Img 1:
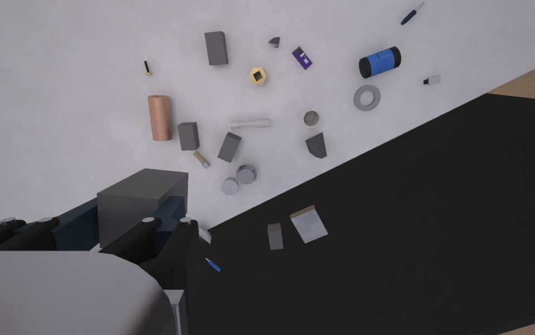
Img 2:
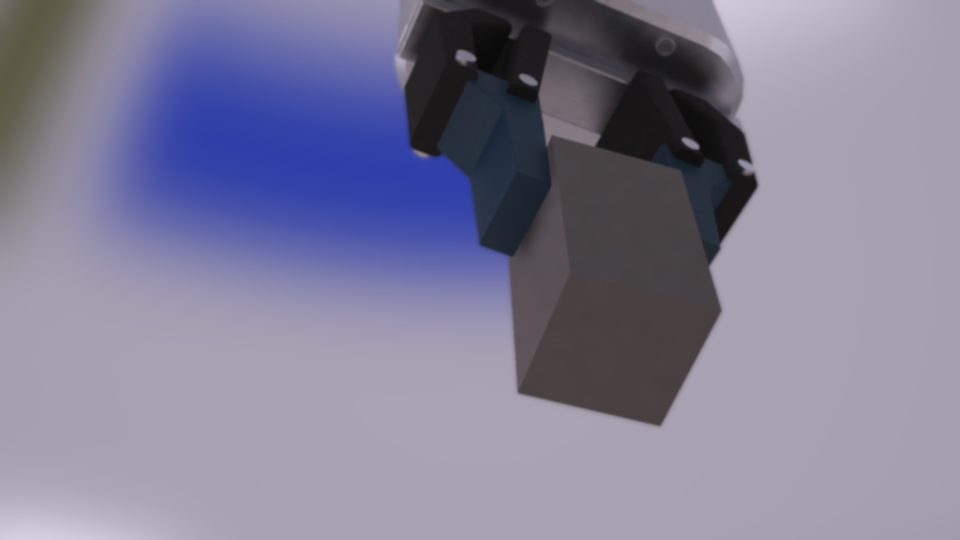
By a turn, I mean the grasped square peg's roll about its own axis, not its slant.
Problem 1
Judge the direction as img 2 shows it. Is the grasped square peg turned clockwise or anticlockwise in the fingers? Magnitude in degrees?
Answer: 6.0° anticlockwise
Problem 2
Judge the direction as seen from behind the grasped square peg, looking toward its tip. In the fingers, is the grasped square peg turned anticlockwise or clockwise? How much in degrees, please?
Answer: 6.0° clockwise
